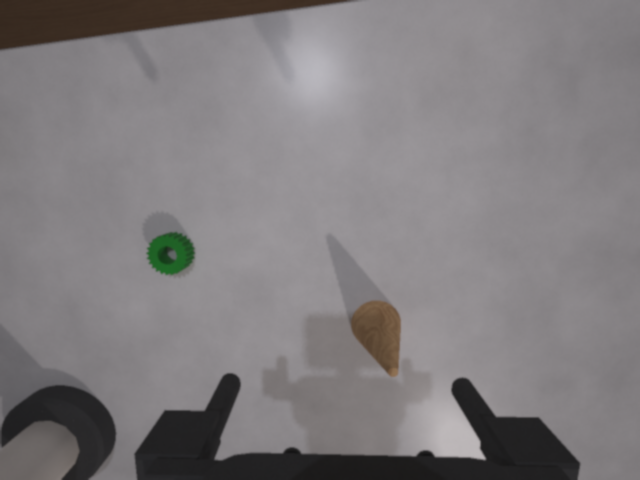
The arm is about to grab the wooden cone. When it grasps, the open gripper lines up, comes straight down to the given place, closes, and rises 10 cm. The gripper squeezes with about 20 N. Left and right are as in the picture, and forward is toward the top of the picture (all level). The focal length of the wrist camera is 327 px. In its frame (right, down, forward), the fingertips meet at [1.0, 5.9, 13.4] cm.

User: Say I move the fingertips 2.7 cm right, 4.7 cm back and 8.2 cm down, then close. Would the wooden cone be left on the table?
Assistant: Yes
